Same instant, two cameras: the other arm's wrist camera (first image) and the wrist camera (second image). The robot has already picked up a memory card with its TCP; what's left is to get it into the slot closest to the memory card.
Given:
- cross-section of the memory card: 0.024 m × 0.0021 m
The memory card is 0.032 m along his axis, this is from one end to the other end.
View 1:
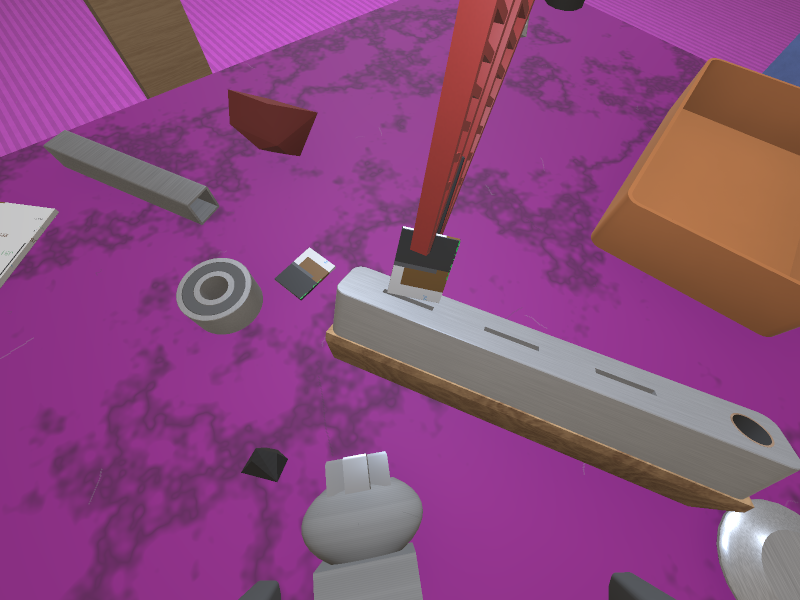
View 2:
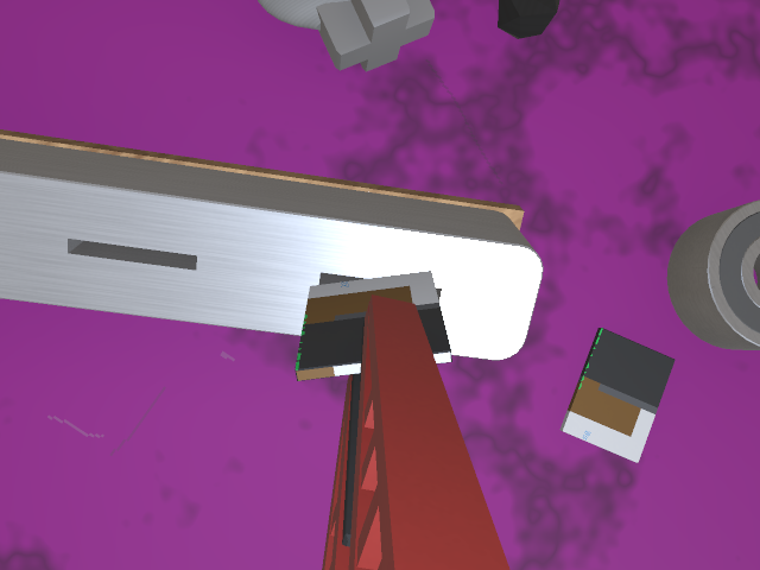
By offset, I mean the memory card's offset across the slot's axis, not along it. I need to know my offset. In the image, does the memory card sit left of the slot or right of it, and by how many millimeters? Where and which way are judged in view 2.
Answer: Left of it, 1.8 mm
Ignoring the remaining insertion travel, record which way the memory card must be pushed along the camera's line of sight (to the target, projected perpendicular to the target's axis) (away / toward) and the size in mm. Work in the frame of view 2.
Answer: Away, 2.8 mm
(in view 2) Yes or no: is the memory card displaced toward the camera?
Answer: Yes
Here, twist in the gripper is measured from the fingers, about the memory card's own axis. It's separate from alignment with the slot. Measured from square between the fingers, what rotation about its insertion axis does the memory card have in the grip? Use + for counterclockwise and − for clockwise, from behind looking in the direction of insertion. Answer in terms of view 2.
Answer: 21.2°
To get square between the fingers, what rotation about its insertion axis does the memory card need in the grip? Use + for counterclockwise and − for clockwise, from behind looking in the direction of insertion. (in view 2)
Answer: -21.2°
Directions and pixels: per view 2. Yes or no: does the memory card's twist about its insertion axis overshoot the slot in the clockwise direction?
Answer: No
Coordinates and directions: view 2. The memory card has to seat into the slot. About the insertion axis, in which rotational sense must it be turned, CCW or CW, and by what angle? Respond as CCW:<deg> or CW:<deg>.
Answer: CW:16.3
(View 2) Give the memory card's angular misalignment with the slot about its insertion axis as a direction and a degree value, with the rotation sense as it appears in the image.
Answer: anticlockwise 16.3 deg
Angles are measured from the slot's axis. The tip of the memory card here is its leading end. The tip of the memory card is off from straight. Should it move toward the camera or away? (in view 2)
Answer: away
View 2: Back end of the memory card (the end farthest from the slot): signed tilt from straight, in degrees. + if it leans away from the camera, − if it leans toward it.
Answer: 2.1°
